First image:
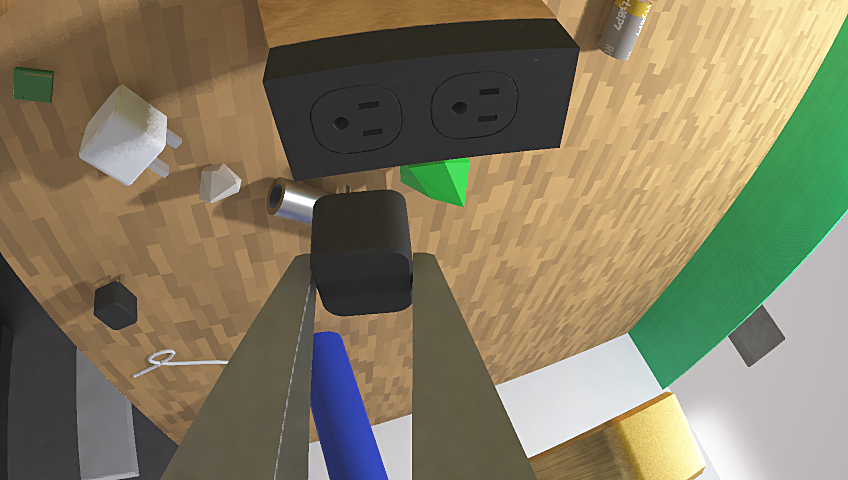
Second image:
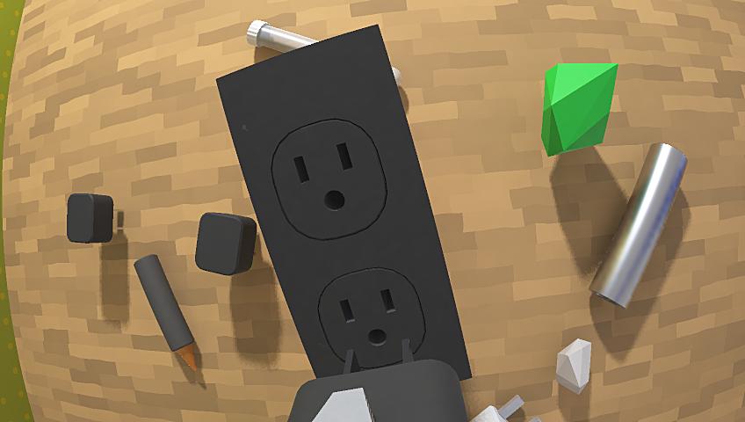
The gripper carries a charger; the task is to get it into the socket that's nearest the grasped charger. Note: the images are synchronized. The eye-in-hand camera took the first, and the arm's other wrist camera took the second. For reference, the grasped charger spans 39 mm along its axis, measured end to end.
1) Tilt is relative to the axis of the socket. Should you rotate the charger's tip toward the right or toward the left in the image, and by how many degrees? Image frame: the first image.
Toward the left, 2°
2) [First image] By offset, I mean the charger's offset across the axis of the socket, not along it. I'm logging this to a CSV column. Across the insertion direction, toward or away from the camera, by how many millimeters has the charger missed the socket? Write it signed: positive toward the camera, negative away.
-4.4
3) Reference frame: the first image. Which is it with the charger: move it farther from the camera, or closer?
Move it closer to the camera, 4.4 mm.
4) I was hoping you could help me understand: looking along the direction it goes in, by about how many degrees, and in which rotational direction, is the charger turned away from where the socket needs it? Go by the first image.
2° clockwise
